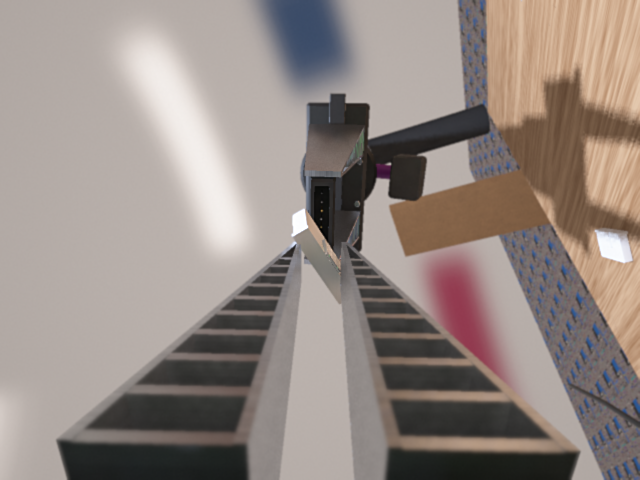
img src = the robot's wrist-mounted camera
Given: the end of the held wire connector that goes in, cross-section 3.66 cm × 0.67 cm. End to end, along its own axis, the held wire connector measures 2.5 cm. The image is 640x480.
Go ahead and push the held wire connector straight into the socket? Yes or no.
No. Tilt the held wire connector's back end 5 deg left and 5 deg closer to the camera, pivoting on its leading end. Twist it 32 deg clockwise, as seen from its back end. Shift the held wire connector 0.7 mm right and 7.4 mm closer to the camera. Then slide it straight in.

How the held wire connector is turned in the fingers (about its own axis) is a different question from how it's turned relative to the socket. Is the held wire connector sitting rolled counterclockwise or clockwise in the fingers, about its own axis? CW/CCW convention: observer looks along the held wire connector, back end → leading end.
counterclockwise
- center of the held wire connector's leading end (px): (319, 242)
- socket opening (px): (321, 224)
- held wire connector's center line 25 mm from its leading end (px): (324, 267)
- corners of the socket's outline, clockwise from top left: (314, 185), (329, 186), (327, 259), (313, 259)
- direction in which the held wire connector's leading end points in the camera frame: [-0.08, -0.41, 0.91]
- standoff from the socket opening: 6.4 mm
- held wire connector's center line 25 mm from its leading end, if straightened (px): (318, 262)
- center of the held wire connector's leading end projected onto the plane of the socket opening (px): (319, 238)
